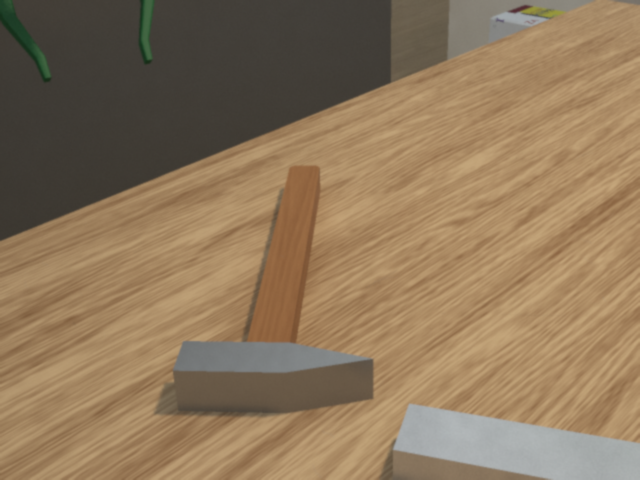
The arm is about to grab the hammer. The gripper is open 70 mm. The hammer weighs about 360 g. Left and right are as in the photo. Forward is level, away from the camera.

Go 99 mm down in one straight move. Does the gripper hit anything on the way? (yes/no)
yes
